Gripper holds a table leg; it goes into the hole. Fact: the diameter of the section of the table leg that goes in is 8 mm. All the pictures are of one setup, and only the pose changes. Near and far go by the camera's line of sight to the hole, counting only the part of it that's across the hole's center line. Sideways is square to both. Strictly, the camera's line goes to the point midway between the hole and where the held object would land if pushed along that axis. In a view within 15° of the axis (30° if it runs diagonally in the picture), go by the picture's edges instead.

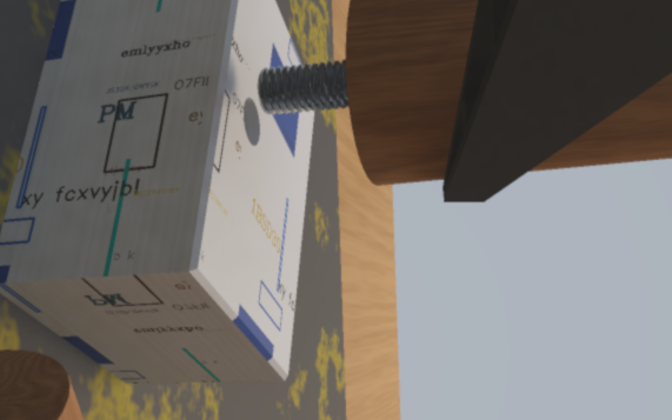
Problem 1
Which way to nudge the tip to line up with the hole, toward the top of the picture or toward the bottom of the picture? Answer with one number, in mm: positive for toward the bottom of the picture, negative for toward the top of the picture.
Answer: 4.7
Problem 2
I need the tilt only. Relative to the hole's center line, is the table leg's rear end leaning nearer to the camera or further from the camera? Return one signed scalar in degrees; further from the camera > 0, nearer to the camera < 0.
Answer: -4
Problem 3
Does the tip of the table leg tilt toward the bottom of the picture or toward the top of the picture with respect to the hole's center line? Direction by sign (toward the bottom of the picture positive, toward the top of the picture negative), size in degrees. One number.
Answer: -2
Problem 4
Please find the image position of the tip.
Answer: [265, 91]
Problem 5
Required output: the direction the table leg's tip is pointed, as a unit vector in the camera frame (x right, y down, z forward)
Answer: [-0.94, -0.02, 0.35]

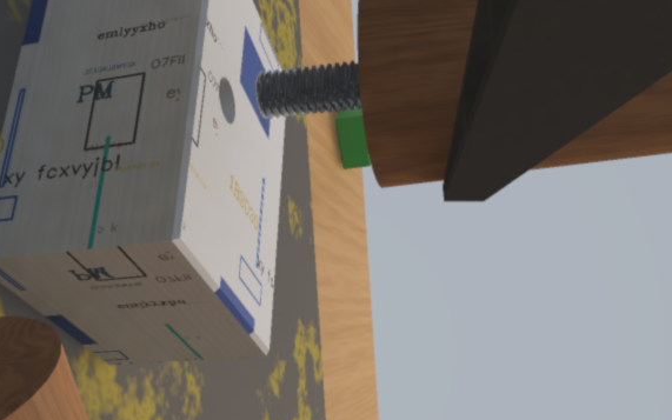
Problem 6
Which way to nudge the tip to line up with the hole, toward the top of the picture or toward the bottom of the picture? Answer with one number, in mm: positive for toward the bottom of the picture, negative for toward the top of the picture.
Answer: 0.0
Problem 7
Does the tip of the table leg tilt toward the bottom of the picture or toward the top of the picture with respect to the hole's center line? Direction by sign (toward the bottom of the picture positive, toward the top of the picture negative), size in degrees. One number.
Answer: -2
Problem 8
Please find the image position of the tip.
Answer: [262, 95]
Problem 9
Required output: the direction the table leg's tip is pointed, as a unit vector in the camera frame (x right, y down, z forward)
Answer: [-0.96, 0.02, 0.26]

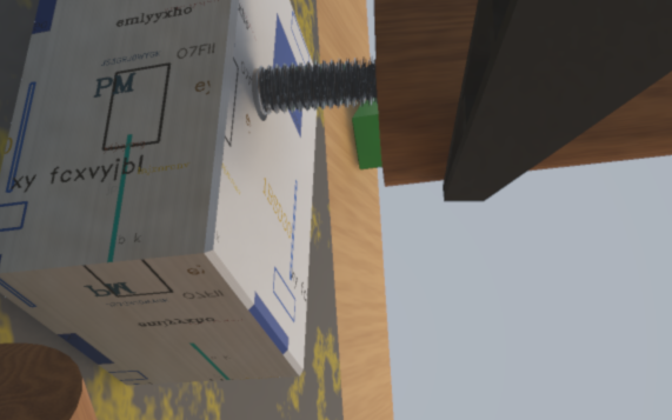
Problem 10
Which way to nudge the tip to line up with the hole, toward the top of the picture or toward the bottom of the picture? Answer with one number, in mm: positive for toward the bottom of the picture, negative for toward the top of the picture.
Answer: 0.6
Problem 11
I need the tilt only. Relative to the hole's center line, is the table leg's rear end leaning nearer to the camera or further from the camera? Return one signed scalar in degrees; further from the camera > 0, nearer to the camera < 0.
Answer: 6
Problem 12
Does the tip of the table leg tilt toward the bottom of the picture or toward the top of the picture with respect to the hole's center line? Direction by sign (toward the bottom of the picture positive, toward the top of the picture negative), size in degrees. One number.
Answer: -4
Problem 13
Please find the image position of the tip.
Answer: [261, 90]
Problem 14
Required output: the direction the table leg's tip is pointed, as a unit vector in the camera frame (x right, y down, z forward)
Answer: [-0.99, 0.04, 0.15]

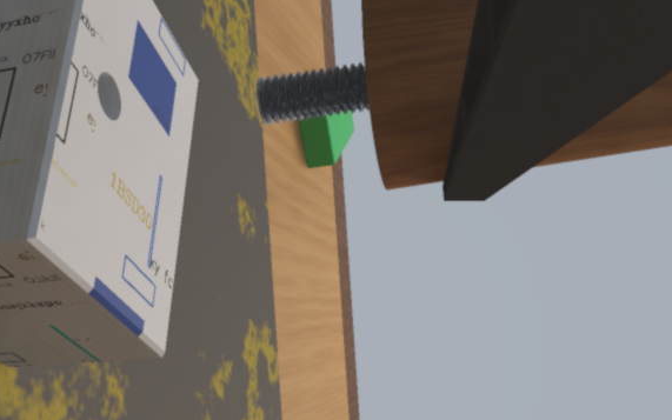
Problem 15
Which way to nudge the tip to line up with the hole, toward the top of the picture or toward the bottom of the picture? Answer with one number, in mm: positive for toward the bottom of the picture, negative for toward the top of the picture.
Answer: -4.8
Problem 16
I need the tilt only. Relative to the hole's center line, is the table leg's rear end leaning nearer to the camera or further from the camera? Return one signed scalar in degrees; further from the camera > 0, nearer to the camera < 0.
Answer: 3
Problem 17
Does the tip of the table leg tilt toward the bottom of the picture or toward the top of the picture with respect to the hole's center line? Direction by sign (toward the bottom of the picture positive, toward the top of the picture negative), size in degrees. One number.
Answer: -1
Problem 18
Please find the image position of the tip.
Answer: [261, 101]
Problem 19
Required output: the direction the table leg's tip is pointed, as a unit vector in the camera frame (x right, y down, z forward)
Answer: [-0.97, 0.07, 0.22]

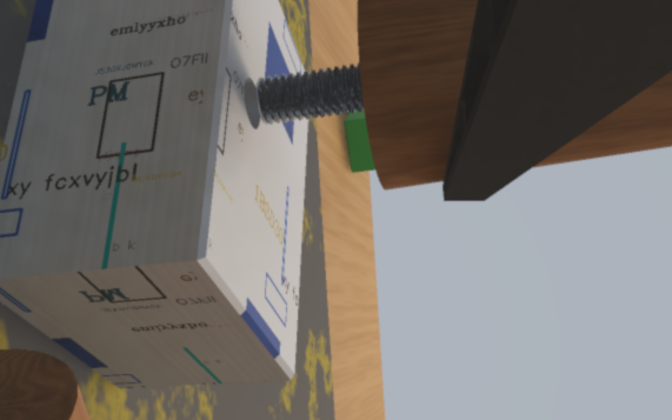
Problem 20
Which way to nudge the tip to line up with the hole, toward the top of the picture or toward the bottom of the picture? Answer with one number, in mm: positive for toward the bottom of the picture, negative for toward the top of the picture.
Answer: 0.1
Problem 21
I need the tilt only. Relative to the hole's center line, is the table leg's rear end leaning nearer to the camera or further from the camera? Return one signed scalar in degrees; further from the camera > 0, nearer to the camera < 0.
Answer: 0
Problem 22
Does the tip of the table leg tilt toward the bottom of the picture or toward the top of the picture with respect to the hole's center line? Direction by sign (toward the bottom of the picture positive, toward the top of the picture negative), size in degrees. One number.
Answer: 0
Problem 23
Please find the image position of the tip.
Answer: [262, 101]
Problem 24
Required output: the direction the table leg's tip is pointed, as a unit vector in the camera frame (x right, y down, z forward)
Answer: [-0.96, 0.06, 0.26]

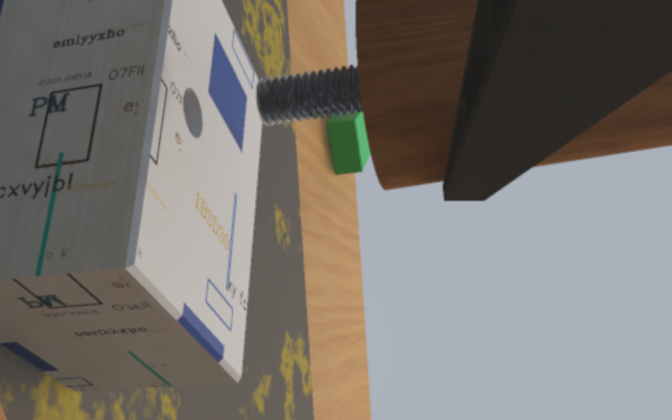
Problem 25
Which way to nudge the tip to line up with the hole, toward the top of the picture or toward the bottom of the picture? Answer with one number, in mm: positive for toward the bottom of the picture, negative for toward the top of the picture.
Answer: 0.0
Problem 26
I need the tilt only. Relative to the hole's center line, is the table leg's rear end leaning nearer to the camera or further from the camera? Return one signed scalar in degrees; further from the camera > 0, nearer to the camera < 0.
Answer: 0
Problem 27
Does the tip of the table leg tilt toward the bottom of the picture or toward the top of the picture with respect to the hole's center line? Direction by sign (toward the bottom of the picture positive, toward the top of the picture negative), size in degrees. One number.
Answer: 0
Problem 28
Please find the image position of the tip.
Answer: [262, 102]
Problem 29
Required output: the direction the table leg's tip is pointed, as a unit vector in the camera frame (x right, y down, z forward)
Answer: [-0.96, 0.06, 0.27]

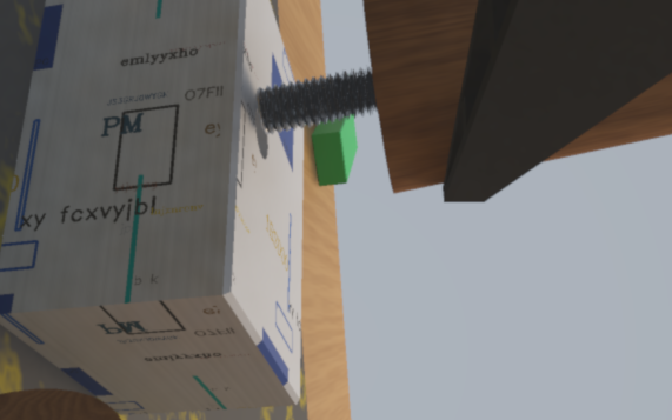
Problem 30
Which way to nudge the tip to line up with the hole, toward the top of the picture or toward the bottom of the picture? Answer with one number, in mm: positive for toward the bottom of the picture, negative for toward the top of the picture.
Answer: 3.6
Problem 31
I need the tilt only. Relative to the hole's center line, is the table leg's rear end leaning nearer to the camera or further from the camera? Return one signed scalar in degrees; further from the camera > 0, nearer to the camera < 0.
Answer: 2
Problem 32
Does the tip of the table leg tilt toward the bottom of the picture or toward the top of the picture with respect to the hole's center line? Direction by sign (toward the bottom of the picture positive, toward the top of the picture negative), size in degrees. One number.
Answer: 3
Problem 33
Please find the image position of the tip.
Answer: [262, 111]
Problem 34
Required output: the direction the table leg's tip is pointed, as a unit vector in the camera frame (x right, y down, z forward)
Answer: [-0.97, 0.13, 0.19]

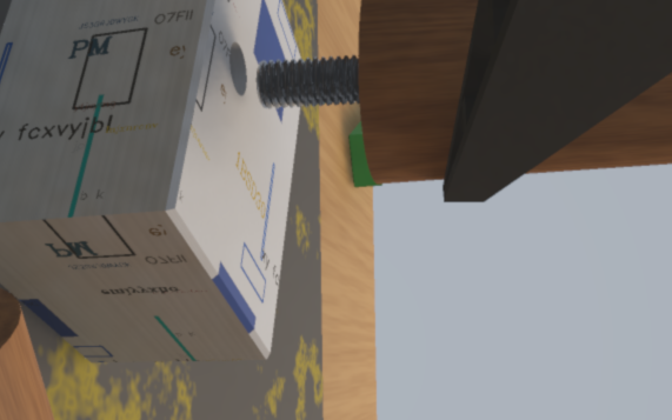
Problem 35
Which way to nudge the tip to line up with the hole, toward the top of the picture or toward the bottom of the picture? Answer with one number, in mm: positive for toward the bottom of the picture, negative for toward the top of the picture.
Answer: -3.0
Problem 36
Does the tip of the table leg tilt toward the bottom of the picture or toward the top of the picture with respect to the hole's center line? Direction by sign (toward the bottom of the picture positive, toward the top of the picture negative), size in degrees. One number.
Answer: -3
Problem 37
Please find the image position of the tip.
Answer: [262, 85]
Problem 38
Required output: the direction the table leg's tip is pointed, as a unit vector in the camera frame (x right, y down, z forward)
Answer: [-0.97, -0.03, 0.26]
